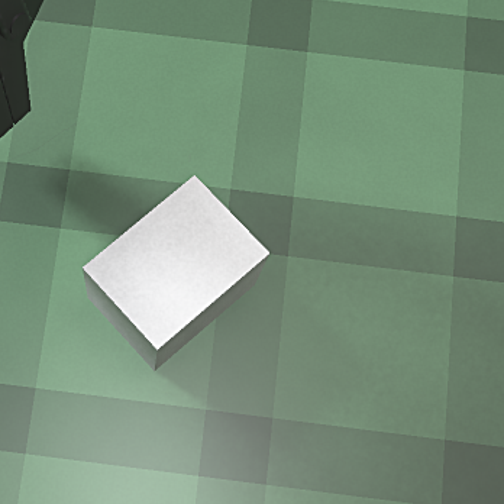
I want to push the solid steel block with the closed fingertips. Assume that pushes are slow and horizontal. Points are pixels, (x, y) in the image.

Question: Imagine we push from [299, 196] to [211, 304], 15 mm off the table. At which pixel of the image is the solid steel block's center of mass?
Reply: [173, 276]

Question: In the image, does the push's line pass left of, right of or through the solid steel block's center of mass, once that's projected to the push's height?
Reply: Right of it

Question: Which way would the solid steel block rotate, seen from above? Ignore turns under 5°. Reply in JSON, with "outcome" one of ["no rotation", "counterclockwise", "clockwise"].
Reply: {"outcome": "clockwise"}
